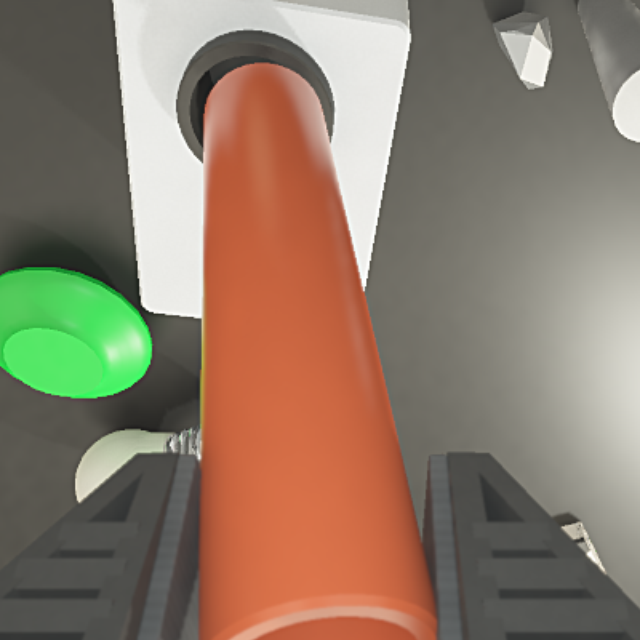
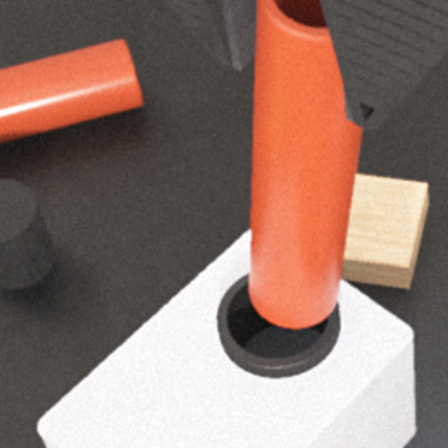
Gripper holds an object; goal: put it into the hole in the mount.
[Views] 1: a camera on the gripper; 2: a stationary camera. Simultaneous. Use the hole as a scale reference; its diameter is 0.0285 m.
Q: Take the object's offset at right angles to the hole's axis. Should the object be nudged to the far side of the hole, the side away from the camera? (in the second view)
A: No
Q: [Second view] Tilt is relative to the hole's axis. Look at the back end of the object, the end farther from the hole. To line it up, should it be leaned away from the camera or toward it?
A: Away
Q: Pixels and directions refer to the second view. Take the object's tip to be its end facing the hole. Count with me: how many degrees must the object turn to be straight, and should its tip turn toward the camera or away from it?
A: 5 degrees, toward the camera.
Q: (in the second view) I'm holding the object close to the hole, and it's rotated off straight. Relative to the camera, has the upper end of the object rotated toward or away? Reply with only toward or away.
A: toward
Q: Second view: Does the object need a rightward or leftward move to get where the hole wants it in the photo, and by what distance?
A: Leftward, 6 mm
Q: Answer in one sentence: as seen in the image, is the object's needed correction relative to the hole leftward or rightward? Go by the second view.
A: Its needed correction is leftward.
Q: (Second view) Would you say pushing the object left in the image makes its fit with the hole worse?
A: No
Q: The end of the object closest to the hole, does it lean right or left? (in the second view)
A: It leans left.
